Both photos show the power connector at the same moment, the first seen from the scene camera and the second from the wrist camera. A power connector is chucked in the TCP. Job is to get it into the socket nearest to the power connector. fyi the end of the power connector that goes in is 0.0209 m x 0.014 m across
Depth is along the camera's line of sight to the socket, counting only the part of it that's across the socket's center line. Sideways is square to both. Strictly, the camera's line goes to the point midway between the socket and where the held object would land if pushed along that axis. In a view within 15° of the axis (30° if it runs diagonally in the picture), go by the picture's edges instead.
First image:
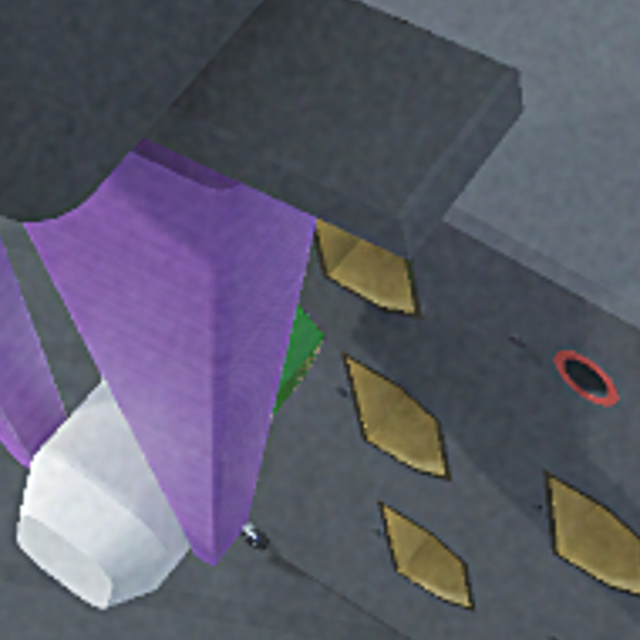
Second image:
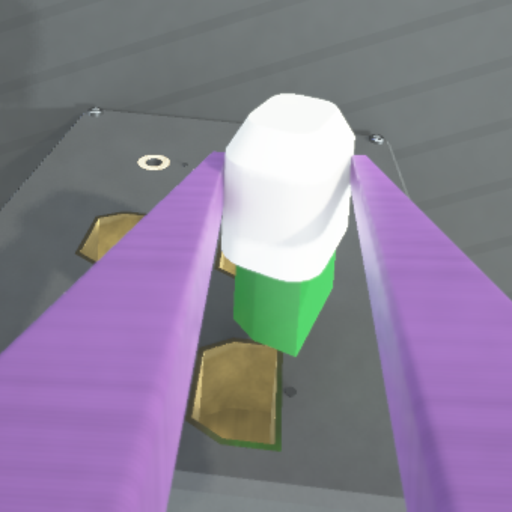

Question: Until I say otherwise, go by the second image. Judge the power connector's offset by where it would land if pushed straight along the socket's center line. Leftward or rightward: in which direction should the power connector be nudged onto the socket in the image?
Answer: Leftward

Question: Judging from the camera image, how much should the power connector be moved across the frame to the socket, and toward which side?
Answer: 7.2 mm toward the left

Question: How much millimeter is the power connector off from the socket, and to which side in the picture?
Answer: 7.2 mm to the right

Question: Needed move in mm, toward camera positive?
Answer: 8.4 mm

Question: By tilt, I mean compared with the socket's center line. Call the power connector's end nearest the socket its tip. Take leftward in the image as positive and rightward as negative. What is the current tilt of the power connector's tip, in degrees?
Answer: -2°

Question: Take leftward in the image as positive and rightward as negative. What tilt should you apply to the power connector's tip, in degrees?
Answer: 2°

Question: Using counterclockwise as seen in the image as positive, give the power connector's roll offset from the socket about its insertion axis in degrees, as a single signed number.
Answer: -22

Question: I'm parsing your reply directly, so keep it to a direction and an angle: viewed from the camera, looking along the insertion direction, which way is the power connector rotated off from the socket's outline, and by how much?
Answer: clockwise 22°

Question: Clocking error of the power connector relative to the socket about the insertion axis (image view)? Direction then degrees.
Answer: CW 22 deg
